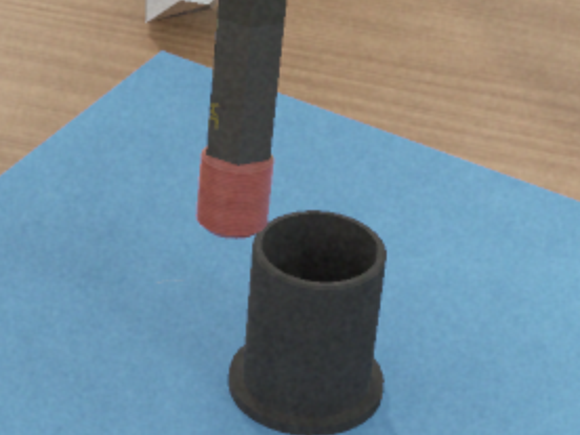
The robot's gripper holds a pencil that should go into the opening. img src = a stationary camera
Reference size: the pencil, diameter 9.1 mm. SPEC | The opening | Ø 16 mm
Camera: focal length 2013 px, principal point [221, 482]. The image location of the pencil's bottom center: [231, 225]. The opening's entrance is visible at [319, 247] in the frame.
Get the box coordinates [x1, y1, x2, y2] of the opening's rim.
[261, 213, 377, 282]
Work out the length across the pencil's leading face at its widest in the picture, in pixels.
56
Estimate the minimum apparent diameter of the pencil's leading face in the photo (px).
26
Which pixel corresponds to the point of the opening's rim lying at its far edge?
[321, 214]
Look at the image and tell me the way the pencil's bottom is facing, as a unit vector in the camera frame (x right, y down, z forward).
[-0.08, 0.82, 0.57]
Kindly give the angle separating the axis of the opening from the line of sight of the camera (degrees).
55
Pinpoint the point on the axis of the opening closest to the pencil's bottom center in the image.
[327, 171]
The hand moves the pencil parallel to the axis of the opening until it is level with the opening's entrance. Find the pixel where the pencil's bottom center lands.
[226, 302]
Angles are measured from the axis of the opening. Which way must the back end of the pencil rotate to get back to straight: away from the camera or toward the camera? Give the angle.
Toward the camera, 8°
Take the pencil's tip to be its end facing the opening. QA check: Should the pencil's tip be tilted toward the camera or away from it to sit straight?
The tip should be tilted 8° away from the camera.
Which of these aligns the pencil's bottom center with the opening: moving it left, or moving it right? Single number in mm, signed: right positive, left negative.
11.9
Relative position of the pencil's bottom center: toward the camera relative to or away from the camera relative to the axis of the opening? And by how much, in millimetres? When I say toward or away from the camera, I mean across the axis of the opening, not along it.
14.1 mm toward
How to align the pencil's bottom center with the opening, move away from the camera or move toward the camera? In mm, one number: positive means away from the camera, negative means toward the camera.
14.1
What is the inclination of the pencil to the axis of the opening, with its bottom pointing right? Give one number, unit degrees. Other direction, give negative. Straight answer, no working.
-1
